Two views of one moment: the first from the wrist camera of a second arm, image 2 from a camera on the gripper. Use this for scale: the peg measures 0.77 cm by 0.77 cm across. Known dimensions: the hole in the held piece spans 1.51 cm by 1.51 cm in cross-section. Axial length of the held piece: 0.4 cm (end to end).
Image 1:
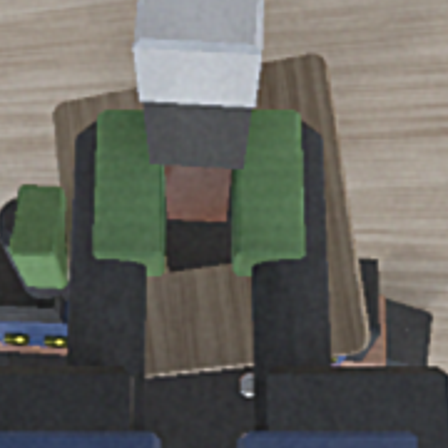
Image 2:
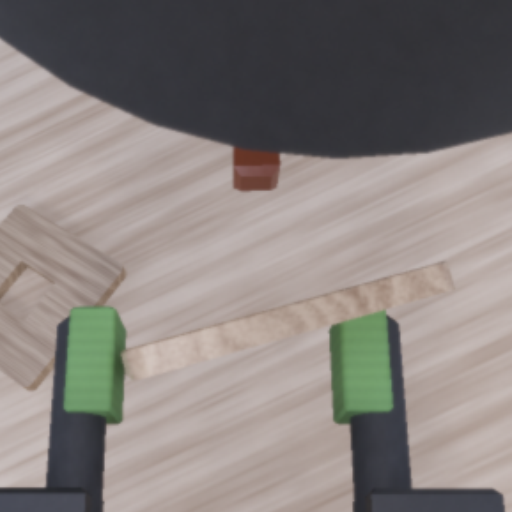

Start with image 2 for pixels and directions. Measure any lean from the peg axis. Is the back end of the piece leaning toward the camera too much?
No
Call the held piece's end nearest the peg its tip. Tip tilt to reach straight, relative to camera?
16° away from the camera.
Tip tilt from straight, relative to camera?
16° toward the camera.
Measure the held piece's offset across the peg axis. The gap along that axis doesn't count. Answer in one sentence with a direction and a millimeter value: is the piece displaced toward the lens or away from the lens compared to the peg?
It is displaced 3.9 mm away from the lens.
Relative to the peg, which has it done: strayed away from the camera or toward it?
away
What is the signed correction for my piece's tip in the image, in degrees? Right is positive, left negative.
15°
